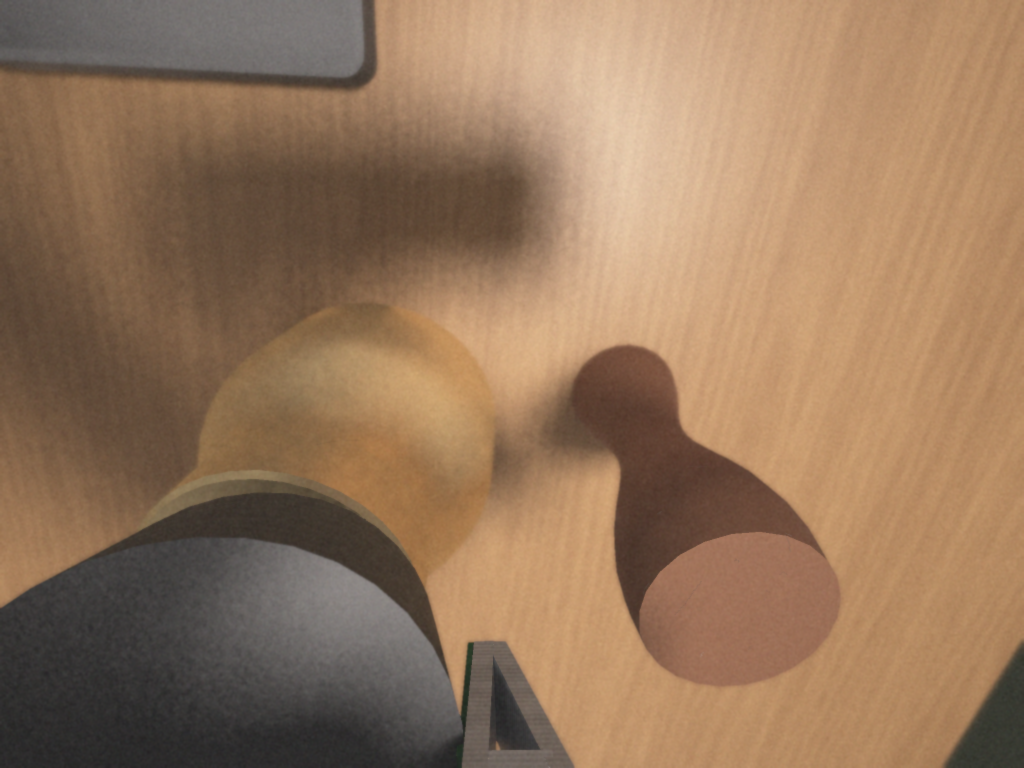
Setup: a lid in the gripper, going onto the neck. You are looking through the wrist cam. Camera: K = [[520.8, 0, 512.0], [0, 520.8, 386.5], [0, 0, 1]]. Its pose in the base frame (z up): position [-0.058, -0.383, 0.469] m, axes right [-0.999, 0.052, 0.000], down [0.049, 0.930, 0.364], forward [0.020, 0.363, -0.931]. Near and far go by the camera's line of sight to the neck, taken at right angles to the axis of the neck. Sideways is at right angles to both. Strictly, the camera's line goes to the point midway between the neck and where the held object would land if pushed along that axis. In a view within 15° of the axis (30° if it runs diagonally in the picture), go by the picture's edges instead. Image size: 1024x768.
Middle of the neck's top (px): [275, 599]
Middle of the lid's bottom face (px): [256, 673]
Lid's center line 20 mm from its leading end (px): [218, 757]
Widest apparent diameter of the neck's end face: 286 px
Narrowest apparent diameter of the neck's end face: 211 px
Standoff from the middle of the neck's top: 15 mm
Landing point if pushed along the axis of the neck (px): [295, 599]

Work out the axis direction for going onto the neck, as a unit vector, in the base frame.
[0.00, 0.00, -1.00]

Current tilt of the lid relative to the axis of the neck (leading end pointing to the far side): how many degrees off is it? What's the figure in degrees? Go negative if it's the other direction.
+27

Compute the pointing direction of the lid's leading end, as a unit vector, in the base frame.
[0.27, 0.37, -0.89]

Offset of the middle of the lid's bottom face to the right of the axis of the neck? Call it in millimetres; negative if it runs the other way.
+3

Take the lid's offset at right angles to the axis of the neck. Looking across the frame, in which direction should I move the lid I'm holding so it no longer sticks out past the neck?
To the left.
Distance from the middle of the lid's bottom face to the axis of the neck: 4 mm
